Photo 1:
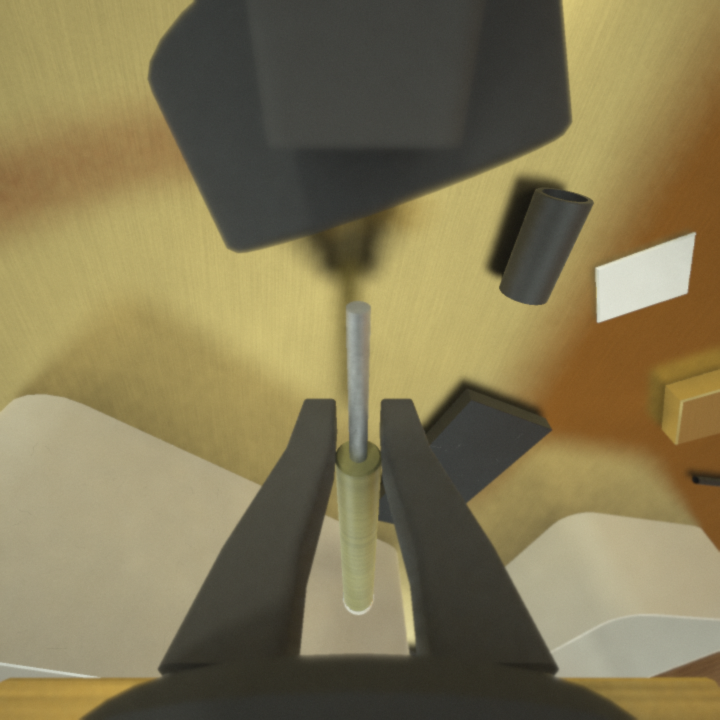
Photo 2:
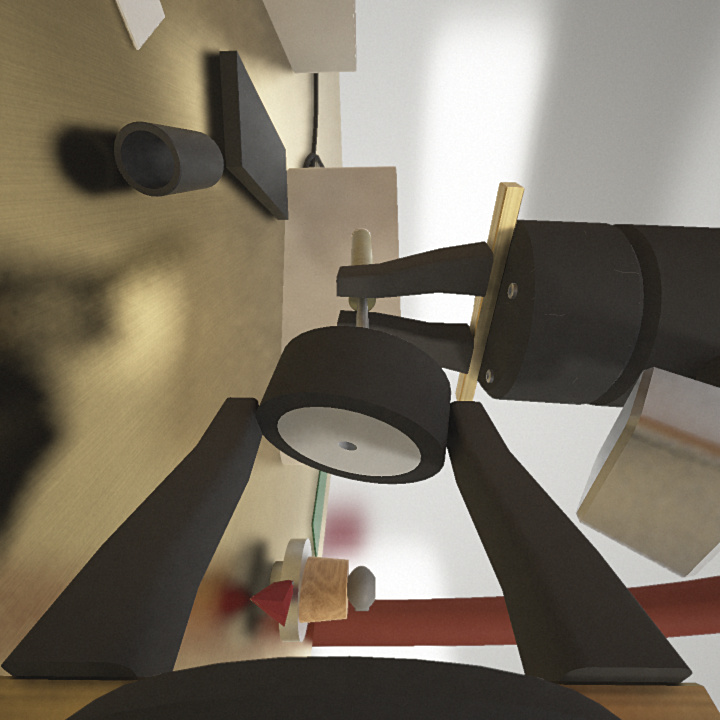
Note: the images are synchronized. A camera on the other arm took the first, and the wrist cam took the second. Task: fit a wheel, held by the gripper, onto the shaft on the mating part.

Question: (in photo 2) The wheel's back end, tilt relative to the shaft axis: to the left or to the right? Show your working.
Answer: Leading end at (363, 382)
10 mm back along its center line: (355, 414)
If it were straight, that would be at (364, 407)
The difference has a component of 8.9 px to the left
At about 3.99 px/mm, that's 8.9 / 3.99 = 2.2 mm
Its back end leans asin(2.2 / 10) = 13° that way, so its leading end points to the right
Final answer: Left
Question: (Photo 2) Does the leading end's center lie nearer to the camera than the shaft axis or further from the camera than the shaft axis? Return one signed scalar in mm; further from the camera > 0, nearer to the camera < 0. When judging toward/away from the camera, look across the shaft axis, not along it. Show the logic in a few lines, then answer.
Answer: Photo 2: leading end at (363, 382), shaft at (363, 356)
Photo 1: leading end at (385, 193), shaft at (358, 307)
Let g be the gap along the axis, d the offset away from photo 2's camera, and s the offset to the right in photo 2
s ≈ 0.2 mm
In photo 2 it looks 7.0 mm out along the axis: 0.55 g + 0.83 d = 7.0
In photo 1 it looks 15.8 mm out along the axis: 0.86 g - 0.02 d - 0.51 s = 15.8
Solving: g = 18.4 mm, d = -3.8 mm
Final answer: -3.8
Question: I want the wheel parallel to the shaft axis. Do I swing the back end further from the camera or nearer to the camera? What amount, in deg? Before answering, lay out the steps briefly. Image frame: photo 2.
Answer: Leading end at (363, 382)
10 mm back along its center line: (355, 414)
If it were straight, that would be at (364, 407)
The difference has a component of 9.5 px further from the camera
At about 3.0 px/mm, that's 9.5 / 3.0 = 3.2 mm
Its back end leans asin(3.2 / 10) = 19° that way, so its leading end points nearer to the camera
Final answer: 19 degrees nearer
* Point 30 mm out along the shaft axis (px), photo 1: (358, 92)
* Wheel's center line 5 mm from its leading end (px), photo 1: (374, 154)
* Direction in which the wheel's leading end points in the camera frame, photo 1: [0.32, 0.85, 0.41]
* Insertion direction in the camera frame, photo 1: [0.00, 0.78, 0.63]
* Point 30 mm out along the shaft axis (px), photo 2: (363, 422)
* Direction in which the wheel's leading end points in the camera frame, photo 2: [0.22, -0.78, 0.58]
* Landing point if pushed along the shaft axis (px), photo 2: (363, 346)
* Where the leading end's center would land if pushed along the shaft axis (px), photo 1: (380, 307)
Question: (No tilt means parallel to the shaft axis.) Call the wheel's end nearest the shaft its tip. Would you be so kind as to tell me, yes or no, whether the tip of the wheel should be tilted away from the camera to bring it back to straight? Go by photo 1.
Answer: Yes
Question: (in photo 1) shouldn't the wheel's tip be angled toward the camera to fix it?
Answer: no
